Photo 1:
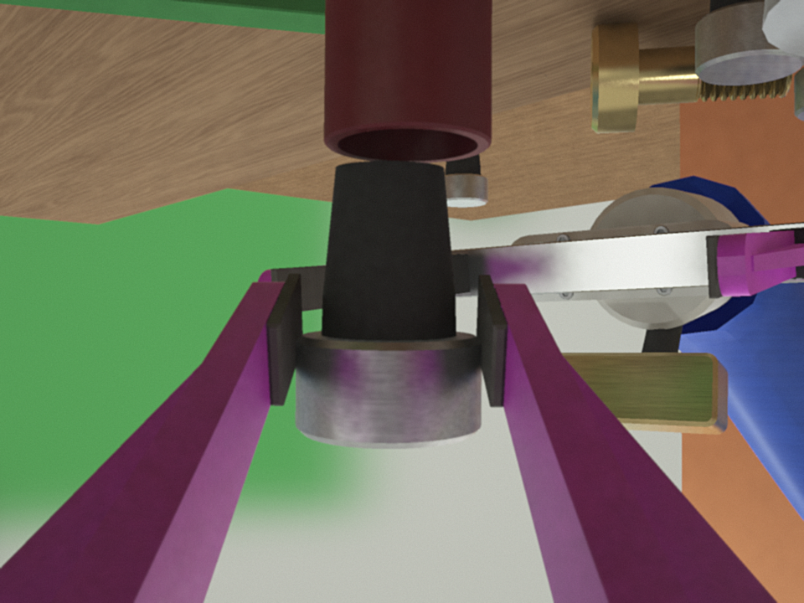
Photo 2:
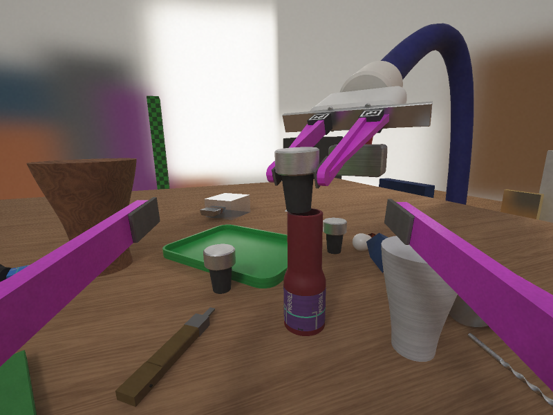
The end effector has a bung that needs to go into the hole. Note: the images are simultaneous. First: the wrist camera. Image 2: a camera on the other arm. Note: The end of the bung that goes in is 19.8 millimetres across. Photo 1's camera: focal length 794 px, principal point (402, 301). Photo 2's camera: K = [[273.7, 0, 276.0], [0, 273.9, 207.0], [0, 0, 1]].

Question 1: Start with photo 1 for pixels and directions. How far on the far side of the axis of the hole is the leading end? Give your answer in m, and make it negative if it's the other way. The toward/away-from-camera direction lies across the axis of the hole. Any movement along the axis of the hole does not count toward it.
0.0042
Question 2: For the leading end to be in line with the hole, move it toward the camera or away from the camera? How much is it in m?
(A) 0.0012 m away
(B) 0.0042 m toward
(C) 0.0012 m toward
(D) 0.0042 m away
B
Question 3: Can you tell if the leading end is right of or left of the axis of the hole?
left
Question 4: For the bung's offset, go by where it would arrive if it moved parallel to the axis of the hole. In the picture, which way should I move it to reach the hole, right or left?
right
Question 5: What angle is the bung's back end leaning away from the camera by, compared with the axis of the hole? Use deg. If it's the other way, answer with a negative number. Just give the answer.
4
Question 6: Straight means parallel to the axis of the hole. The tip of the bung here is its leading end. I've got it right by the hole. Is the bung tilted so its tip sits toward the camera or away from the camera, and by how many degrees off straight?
Tip toward the camera, 4°
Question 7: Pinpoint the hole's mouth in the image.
(407, 146)
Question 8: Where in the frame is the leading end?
(389, 168)
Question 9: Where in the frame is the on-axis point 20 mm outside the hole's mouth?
(406, 286)
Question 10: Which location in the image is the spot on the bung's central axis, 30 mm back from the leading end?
(388, 370)
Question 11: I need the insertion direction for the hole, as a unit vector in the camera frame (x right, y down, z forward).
[0.01, -1.00, 0.04]
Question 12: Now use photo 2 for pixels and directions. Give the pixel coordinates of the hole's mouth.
(304, 211)
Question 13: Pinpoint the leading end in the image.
(298, 209)
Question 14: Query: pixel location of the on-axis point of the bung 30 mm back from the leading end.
(297, 163)
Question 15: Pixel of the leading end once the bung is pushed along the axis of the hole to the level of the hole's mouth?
(298, 212)
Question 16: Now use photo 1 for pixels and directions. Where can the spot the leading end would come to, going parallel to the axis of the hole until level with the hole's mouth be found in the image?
(390, 152)
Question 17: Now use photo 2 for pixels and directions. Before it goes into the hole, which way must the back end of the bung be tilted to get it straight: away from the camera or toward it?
The back end must be tilted 4° away from the camera.
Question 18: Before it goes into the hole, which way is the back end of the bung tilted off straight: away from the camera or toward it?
The back end is tilted 4° toward the camera.
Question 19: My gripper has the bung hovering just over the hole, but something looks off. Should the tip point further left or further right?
Further left.
